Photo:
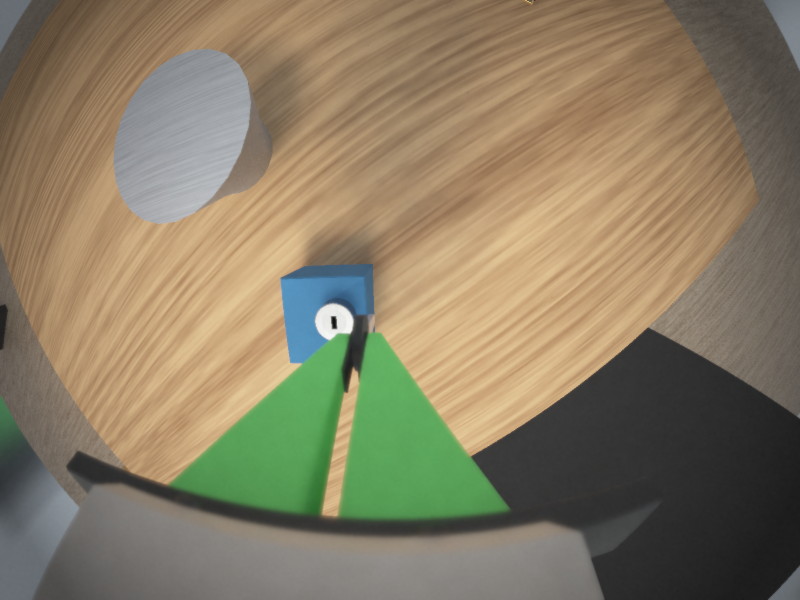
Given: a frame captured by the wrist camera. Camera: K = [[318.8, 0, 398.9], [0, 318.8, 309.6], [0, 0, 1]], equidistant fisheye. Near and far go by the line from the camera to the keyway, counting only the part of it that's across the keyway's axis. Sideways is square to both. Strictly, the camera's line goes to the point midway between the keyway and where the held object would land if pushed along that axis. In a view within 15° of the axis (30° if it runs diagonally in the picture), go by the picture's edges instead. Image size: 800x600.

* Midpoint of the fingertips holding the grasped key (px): (360, 342)
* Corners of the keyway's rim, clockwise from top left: (330, 315), (336, 315), (337, 329), (331, 329)
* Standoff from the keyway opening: 8.7 mm
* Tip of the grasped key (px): (372, 319)
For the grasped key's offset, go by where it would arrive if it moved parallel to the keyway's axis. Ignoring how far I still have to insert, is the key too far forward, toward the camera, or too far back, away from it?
It's too far forward.
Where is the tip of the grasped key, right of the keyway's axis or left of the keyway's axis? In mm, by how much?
Right, 15.1 mm
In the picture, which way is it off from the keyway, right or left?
right
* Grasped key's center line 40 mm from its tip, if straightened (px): (362, 357)
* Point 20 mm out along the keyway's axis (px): (324, 337)
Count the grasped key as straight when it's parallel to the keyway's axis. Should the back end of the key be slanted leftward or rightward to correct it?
It should be slanted rightward.
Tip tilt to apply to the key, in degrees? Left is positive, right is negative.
+3°
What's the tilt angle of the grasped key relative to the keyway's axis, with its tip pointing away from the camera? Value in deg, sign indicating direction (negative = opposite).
3
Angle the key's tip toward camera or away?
toward
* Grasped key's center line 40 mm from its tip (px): (358, 349)
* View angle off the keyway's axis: 21°
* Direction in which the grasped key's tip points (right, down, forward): [0.03, -0.20, 0.98]
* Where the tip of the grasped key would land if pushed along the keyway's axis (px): (374, 313)
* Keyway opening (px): (334, 322)
